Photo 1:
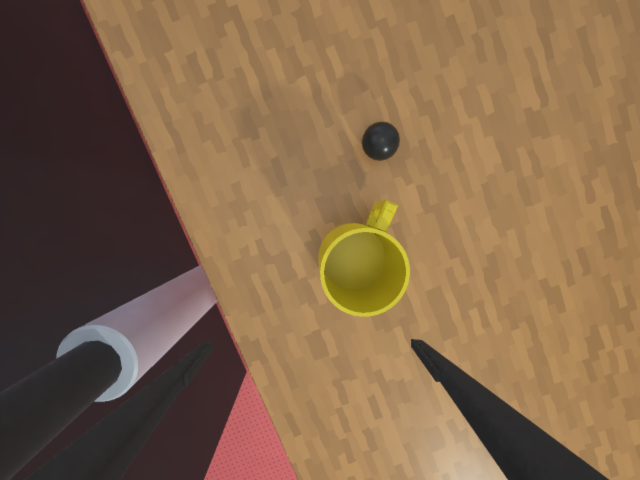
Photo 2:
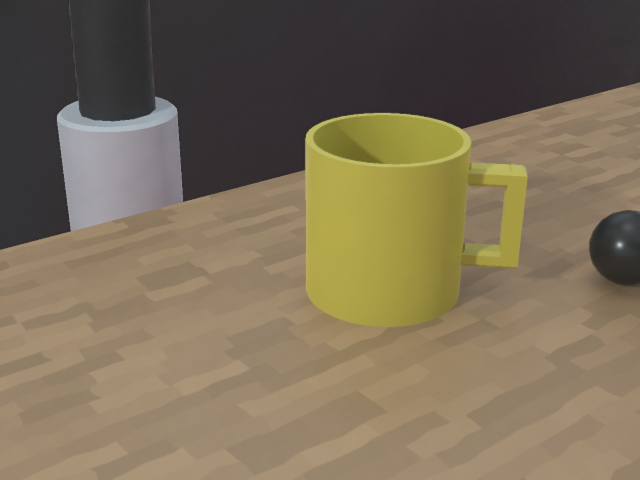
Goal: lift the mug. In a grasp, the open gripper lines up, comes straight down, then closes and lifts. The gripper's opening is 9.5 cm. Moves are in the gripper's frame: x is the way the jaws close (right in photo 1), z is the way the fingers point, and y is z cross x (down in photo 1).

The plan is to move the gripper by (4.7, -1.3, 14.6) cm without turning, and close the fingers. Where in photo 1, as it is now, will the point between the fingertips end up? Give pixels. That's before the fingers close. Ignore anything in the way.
(361, 262)

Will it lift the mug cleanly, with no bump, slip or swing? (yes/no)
yes
